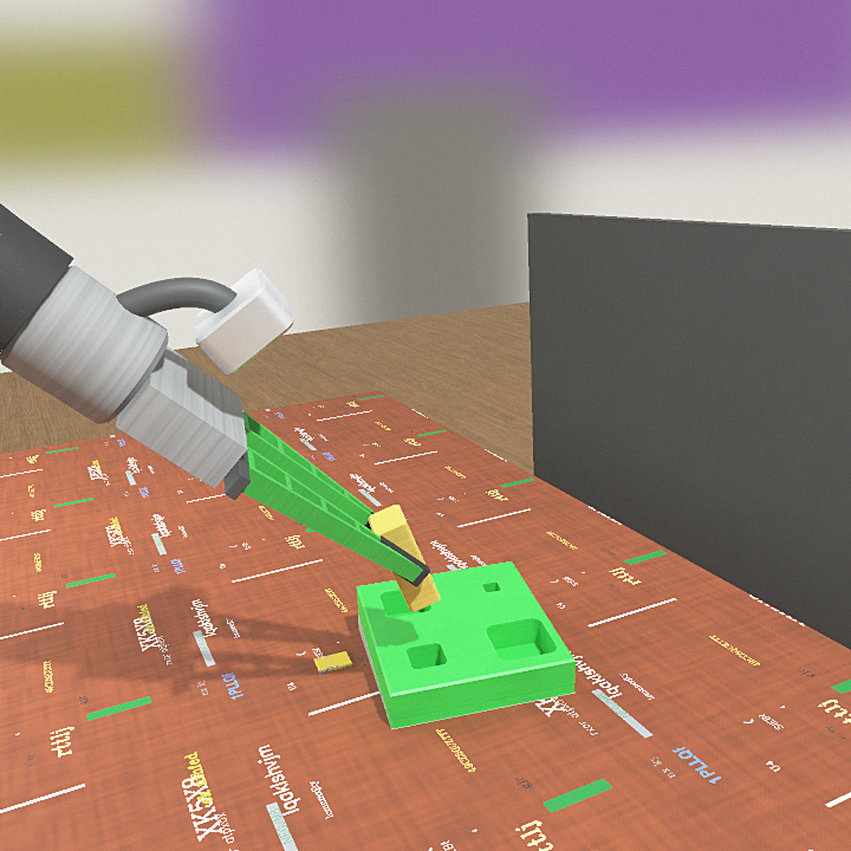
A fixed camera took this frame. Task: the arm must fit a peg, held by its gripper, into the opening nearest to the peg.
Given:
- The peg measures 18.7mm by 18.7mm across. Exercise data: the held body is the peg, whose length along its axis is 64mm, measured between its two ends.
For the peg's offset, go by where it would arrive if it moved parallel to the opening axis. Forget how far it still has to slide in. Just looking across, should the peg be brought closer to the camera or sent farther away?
closer
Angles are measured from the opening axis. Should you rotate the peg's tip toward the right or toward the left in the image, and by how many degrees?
Toward the left, 16°
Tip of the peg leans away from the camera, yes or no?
Yes
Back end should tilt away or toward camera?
away
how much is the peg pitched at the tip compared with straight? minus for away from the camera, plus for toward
-12°
